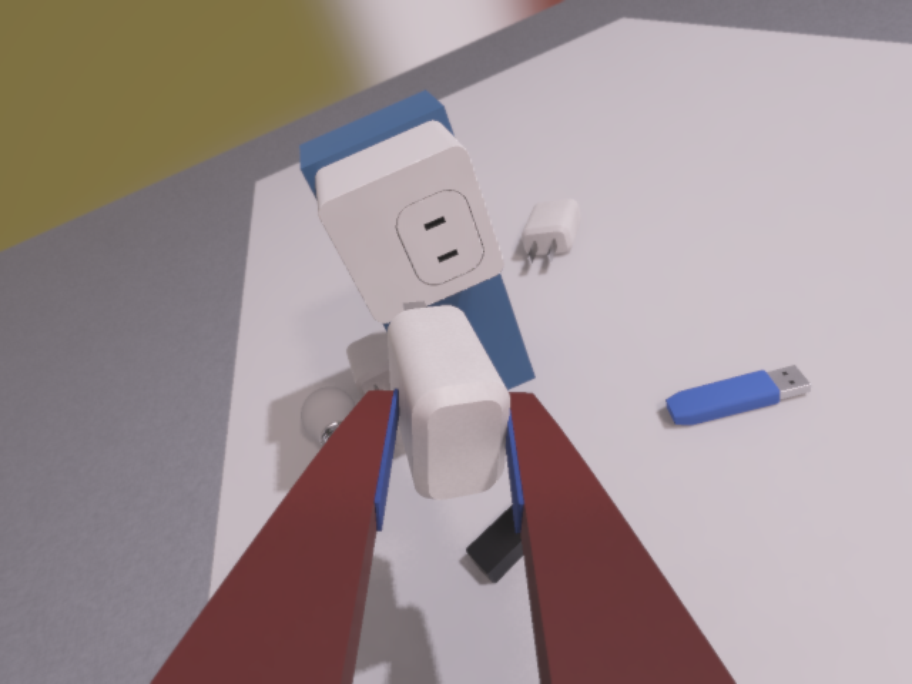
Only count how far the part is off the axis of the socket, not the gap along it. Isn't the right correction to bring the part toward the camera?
Yes
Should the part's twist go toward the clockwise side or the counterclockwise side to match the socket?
counterclockwise
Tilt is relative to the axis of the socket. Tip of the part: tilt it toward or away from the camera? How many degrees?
Toward, 2°
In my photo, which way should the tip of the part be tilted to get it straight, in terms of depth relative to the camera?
Toward the camera
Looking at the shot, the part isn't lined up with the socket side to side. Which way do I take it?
Right
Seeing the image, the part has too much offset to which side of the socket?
The left
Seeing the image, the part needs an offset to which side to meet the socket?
The right
